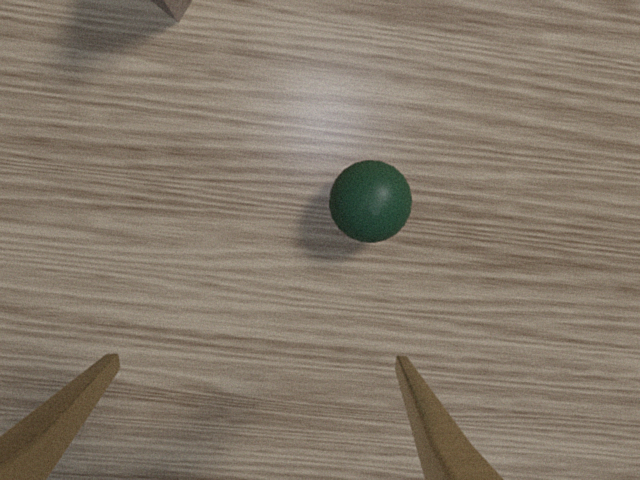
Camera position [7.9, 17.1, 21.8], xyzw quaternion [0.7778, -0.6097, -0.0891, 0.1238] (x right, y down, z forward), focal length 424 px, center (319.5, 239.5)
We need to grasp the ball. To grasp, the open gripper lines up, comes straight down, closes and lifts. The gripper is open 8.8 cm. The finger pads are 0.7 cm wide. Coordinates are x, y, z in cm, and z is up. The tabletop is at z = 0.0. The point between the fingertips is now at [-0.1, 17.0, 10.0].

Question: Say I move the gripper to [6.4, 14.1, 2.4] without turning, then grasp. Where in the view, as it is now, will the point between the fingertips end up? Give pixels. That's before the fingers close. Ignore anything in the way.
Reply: [371, 156]

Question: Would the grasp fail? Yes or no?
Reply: Yes

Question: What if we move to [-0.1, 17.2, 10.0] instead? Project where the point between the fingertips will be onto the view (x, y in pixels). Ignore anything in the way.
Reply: [251, 360]

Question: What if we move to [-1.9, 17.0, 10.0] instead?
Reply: [247, 408]

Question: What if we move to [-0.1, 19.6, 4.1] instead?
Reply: [218, 274]

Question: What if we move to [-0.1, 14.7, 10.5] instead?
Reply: [328, 385]

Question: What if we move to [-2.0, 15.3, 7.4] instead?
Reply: [298, 374]

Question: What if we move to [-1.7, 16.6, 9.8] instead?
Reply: [261, 402]

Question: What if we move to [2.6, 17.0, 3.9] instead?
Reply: [288, 230]
